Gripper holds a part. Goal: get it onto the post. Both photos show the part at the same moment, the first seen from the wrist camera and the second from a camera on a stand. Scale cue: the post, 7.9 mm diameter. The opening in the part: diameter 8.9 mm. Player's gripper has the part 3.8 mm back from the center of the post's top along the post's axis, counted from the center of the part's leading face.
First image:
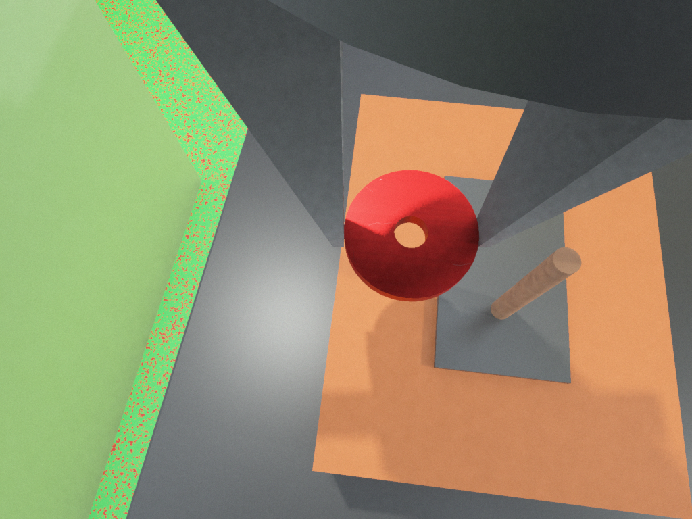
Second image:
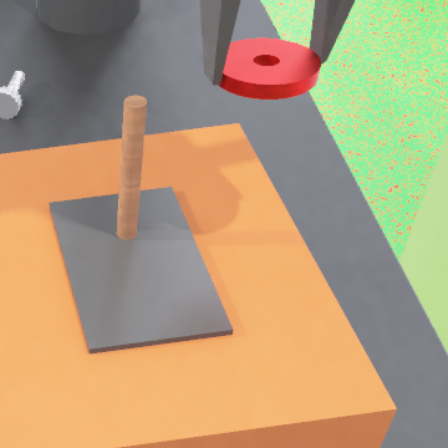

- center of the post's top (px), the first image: [567, 260]
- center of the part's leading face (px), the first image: [409, 237]
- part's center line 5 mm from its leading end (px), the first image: [411, 232]
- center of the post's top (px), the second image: [135, 101]
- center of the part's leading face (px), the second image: [264, 75]
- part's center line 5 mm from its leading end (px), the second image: [266, 61]
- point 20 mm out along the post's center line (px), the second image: [139, 48]
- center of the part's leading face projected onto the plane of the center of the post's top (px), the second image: [262, 85]
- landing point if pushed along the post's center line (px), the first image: [407, 242]
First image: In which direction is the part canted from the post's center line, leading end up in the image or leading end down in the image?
up
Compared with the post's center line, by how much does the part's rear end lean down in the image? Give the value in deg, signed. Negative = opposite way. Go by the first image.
5
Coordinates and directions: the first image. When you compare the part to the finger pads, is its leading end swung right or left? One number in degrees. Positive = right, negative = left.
1
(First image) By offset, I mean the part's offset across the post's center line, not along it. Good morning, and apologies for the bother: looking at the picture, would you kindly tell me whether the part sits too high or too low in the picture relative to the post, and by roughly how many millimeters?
Too high, by 5.2 mm
